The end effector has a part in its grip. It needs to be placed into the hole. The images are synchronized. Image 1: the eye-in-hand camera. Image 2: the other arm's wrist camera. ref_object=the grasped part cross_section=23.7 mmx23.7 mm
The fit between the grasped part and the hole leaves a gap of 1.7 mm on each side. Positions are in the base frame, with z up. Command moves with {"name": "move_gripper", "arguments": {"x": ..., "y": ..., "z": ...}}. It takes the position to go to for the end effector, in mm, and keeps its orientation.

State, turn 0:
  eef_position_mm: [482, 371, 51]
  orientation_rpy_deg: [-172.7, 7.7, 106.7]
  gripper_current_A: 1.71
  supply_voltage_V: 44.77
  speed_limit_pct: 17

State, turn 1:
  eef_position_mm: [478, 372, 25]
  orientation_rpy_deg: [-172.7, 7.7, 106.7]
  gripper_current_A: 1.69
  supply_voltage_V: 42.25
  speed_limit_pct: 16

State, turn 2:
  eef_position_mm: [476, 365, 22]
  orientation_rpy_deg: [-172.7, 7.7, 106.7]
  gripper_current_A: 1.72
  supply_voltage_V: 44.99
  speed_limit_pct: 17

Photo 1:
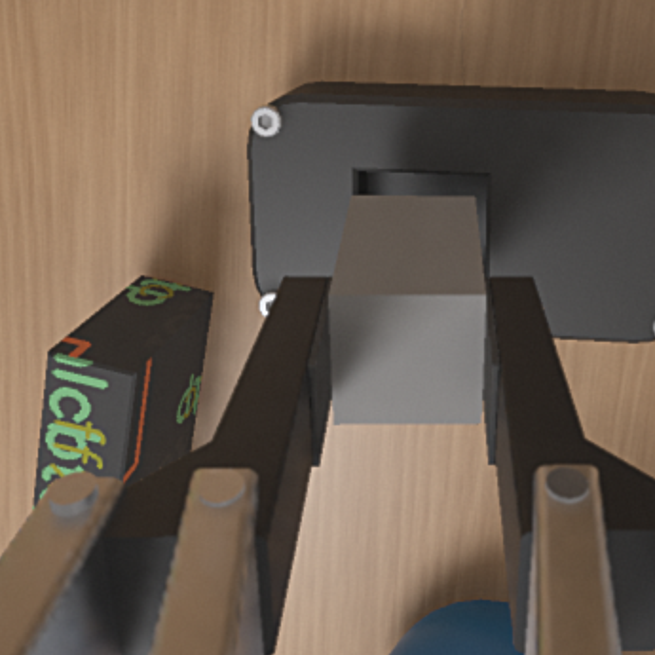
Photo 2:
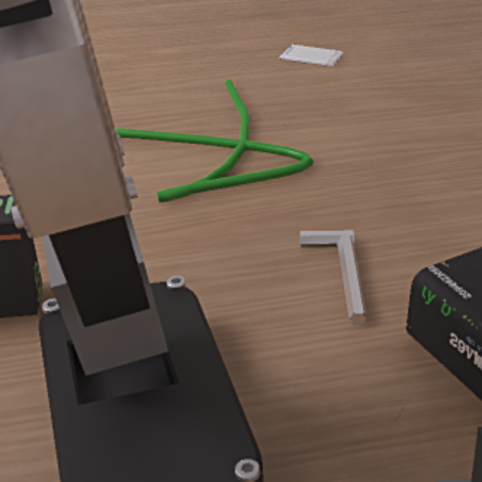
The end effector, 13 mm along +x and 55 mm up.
{"name": "move_gripper", "arguments": {"x": 489, "y": 365, "z": 77}}

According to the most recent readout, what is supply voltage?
44.99 V

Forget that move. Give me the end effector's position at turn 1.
[478, 372, 25]

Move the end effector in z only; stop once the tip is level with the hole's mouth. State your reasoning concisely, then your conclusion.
Now at [476, 365, 22]
Move by [0, 0, -11]
x: 476 + 0 = 476
y: 365 + 0 = 365
z: 22 - 11 = 11
Final answer: {"name": "move_gripper", "arguments": {"x": 476, "y": 365, "z": 11}}
